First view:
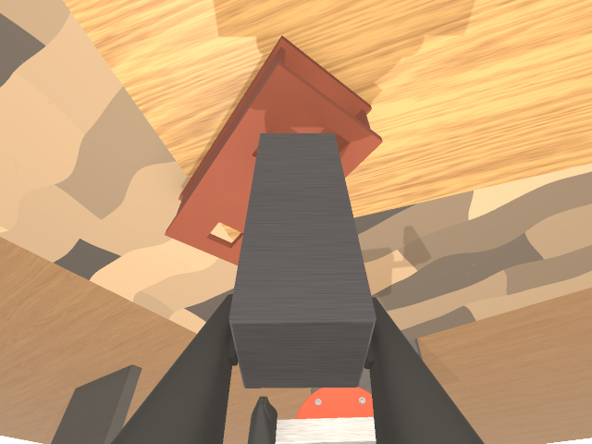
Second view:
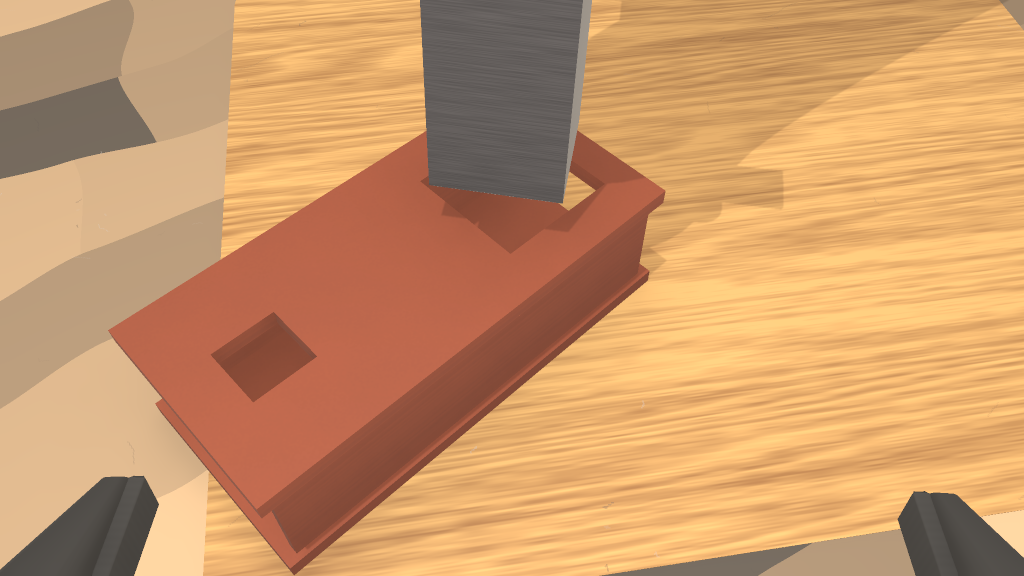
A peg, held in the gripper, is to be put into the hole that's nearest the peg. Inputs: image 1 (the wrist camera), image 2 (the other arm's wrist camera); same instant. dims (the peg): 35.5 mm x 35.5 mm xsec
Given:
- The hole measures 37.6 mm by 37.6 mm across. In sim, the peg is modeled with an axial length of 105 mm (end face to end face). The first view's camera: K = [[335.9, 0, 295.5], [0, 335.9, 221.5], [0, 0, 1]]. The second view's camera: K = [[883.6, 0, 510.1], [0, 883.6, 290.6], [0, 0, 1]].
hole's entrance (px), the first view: [299, 148]
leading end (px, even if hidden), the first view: [297, 165]
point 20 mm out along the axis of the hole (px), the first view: [299, 171]
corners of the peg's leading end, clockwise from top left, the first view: [261, 134], [333, 133], [328, 192], [266, 192]
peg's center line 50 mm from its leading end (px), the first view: [299, 228]
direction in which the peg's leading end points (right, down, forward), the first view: [-0.01, -0.64, 0.77]
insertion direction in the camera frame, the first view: [0.01, -0.71, 0.71]
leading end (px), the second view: [507, 153]
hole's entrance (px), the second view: [512, 182]
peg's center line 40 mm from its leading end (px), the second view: [511, 23]
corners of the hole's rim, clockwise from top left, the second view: [420, 181], [514, 119], [604, 183], [510, 253]
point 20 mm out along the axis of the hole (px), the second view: [512, 130]
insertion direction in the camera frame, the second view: [0.00, 0.60, 0.80]
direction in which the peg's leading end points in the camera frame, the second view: [-0.03, 0.67, 0.74]
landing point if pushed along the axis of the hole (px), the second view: [507, 185]
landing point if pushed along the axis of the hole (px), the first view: [297, 151]
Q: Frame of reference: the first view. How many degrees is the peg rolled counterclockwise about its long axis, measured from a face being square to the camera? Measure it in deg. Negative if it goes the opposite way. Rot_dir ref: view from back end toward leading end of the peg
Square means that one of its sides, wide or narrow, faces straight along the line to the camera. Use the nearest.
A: -1
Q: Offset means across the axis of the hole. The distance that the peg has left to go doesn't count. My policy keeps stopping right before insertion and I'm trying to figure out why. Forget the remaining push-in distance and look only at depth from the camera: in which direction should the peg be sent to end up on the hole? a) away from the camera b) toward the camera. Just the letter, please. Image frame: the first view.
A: b
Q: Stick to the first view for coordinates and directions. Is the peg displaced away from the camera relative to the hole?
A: Yes
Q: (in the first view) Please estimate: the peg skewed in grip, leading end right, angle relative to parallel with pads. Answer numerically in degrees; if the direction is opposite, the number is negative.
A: -2
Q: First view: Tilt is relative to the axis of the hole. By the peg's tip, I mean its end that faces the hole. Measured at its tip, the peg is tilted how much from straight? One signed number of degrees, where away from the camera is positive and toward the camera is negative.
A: +5°
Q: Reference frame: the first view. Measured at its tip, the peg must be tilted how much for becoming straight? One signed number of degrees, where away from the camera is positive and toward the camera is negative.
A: -5°
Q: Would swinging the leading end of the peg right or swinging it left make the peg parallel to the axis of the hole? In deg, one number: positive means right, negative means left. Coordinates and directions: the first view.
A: 1
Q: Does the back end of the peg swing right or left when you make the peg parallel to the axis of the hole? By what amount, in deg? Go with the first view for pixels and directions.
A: left, 1 deg
